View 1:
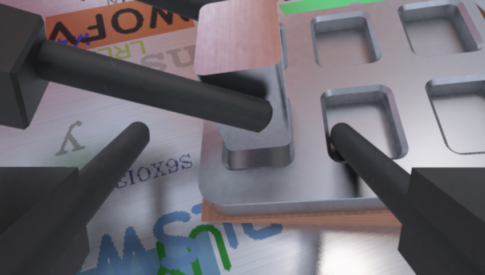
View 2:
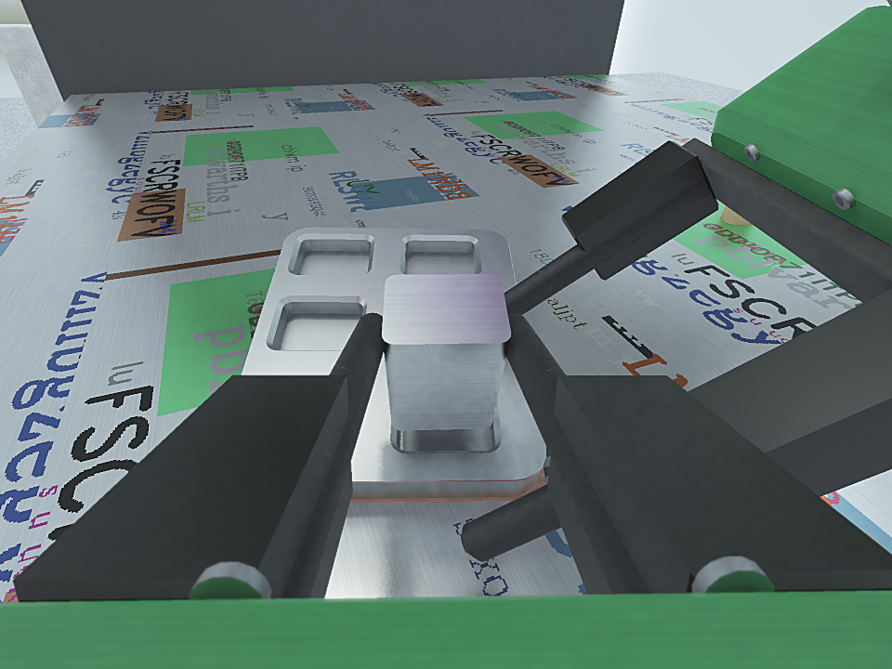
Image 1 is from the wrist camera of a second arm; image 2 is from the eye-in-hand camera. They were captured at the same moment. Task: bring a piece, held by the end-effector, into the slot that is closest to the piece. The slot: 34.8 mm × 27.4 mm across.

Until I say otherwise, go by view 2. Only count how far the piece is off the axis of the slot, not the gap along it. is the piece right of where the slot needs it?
no

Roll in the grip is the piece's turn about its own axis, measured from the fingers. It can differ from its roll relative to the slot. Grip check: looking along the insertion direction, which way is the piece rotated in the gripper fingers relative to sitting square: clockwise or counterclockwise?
Counterclockwise

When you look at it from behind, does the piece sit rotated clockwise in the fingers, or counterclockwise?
counterclockwise

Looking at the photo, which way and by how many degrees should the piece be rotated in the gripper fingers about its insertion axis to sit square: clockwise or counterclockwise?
clockwise, 2°

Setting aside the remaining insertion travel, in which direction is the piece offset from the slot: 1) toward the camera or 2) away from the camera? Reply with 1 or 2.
2
